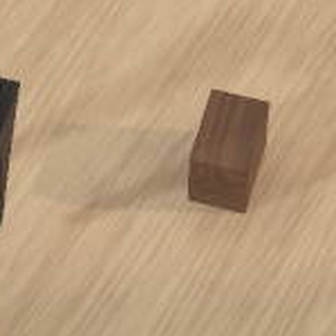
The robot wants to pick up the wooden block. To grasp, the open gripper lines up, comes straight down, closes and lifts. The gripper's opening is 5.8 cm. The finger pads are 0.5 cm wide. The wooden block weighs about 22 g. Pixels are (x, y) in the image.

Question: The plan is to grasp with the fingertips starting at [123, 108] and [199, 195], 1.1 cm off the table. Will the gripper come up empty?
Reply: Yes.
